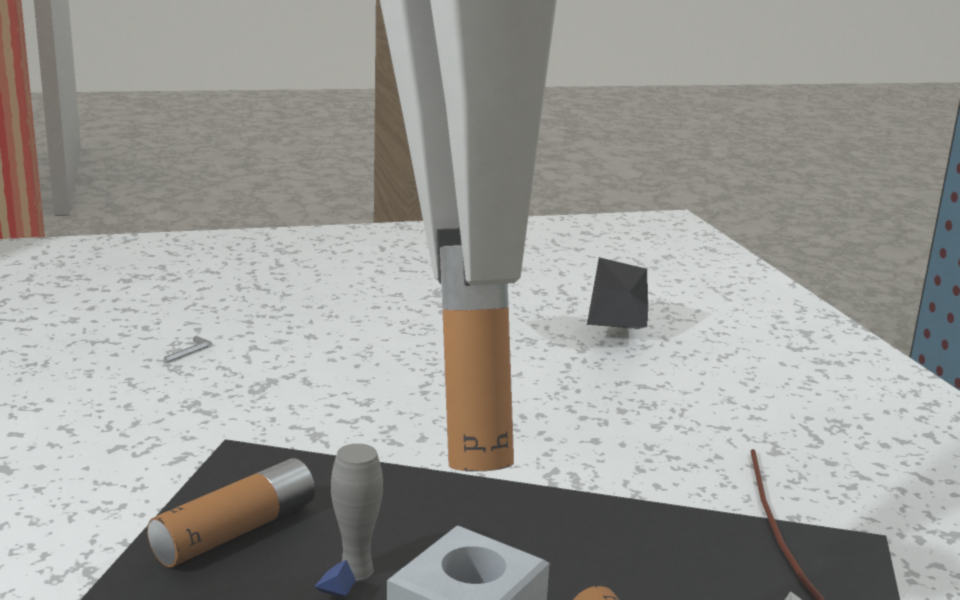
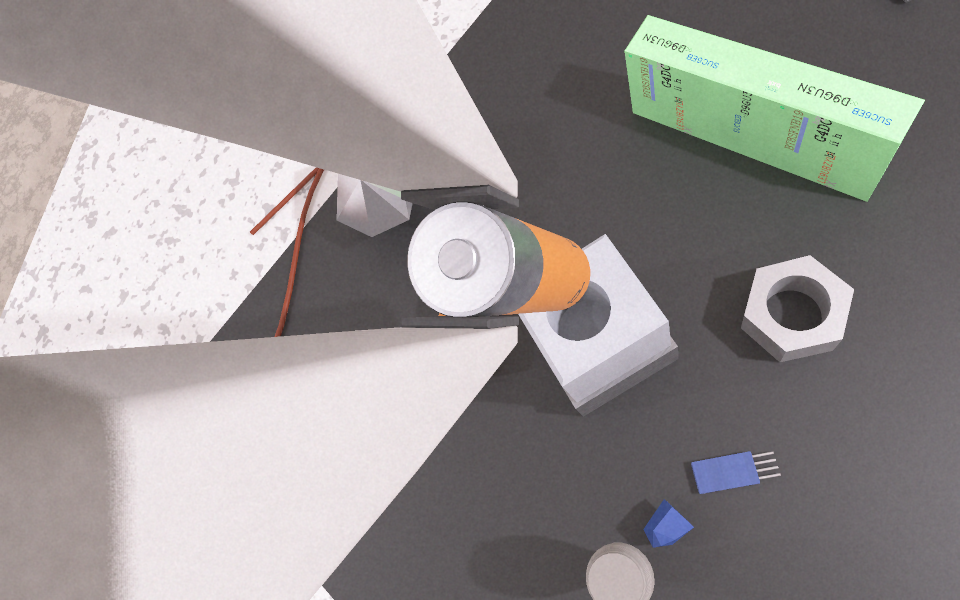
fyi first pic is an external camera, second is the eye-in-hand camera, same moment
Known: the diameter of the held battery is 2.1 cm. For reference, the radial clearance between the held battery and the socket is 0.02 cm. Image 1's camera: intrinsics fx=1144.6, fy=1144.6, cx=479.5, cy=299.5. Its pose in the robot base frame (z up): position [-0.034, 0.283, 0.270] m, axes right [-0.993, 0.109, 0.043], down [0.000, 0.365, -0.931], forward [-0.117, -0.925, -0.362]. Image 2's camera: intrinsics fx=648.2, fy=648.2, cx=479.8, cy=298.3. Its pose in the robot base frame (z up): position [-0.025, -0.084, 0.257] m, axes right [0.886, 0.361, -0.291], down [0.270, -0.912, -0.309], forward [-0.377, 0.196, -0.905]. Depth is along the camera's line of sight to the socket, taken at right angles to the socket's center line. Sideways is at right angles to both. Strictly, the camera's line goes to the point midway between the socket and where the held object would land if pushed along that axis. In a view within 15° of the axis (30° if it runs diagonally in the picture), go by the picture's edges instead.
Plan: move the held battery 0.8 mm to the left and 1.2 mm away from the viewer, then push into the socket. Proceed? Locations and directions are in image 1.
Not yet. That move goes the wrong way. Tilt the held battery's upper end 4.9° to the right and 17.5° toward the viewer, pivoting on its tip. Move the held battery 0.8 mm to the left and 1.2 mm toward the viewer. Then push it straight in.
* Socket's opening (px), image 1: (473, 564)
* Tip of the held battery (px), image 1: (481, 465)
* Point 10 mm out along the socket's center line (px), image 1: (475, 538)
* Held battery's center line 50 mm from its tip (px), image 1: (475, 308)
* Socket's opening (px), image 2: (578, 309)
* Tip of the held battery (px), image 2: (553, 273)
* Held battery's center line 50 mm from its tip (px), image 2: (495, 264)
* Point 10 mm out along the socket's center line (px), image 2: (573, 300)
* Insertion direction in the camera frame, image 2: [0.29, 0.31, 0.91]
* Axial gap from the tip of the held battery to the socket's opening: 36.6 mm
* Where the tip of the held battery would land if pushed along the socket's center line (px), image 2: (574, 311)
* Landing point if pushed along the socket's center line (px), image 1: (476, 562)
